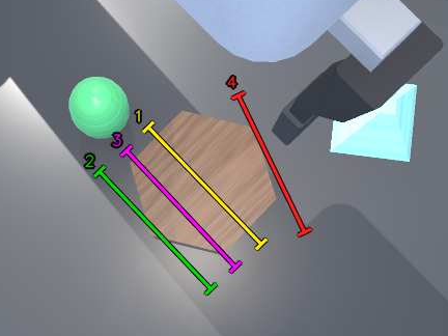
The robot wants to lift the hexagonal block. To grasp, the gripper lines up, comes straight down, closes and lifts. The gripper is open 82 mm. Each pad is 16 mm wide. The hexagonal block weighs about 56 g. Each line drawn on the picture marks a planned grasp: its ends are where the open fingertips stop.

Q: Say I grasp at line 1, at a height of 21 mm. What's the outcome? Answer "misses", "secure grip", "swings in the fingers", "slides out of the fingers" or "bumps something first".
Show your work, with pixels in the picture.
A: Open fingertips: [148, 127] and [261, 244]
Way in: clear.
The fingers overlap it by 6 mm from their tips.
Width at the pads: 63 mm
Once gripped, the pads press on it head-on.
Weight: about 56 g
Center of mass: [202, 186], 0 mm horizontally from the middle of where it's gripped
The pads can hold that.
Answer: secure grip
